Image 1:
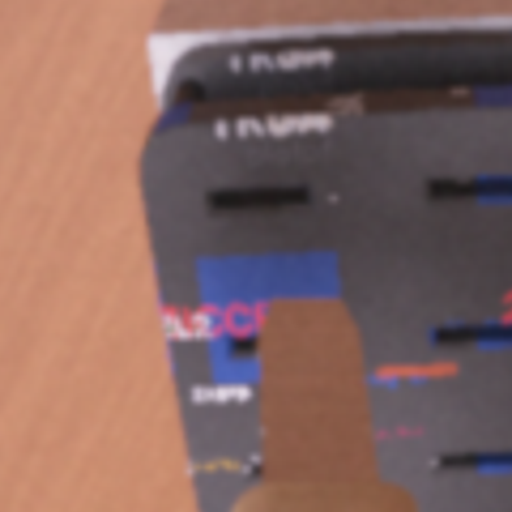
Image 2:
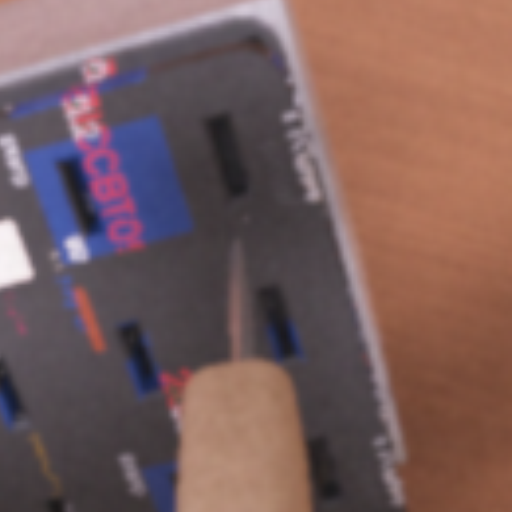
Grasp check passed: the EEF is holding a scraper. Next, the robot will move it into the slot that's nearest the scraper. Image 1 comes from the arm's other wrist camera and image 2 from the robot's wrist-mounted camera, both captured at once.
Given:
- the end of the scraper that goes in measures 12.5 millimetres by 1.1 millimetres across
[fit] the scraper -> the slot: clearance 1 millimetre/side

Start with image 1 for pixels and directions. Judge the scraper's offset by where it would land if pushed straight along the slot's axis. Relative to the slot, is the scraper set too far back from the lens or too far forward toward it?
Too far forward toward the lens, 1.6 mm.

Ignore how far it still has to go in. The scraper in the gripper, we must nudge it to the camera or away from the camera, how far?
Away from the camera, 1.6 mm.

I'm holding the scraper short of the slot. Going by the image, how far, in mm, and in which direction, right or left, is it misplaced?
7.8 mm, right

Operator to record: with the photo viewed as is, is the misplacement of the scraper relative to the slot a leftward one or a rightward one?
Rightward

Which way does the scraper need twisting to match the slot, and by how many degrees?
Counterclockwise, 6°

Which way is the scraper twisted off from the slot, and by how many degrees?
Clockwise, 6°

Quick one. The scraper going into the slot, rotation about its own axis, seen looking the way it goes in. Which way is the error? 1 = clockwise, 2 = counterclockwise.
1

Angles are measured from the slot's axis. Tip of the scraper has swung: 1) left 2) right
1
